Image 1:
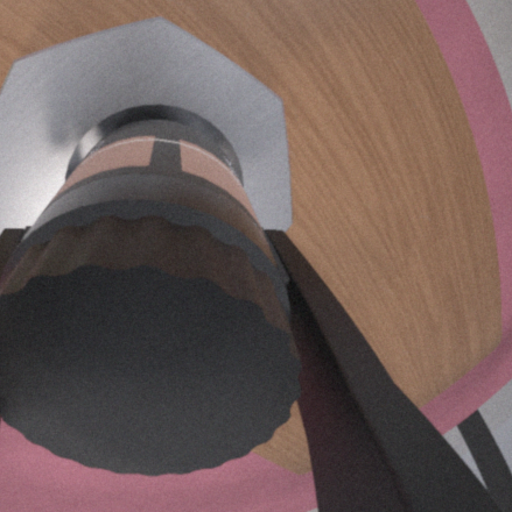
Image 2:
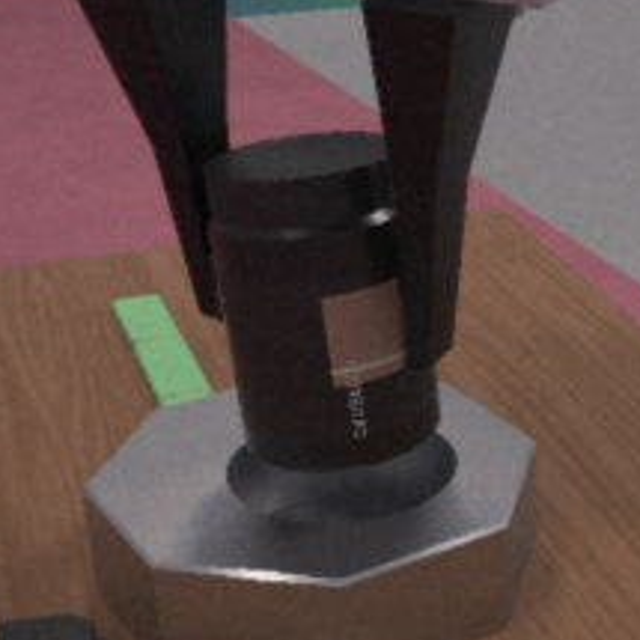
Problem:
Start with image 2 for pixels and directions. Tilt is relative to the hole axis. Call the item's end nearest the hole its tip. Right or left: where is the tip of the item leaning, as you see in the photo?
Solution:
right
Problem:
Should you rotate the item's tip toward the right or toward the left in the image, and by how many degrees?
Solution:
Toward the left, 5°
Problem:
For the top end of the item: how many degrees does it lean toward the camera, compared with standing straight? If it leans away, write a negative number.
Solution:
-3°
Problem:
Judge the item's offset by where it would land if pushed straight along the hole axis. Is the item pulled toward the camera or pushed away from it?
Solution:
pushed
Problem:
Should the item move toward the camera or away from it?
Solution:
toward
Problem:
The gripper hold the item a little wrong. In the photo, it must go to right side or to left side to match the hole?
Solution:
Left side
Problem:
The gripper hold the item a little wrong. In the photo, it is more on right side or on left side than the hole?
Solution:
Right side
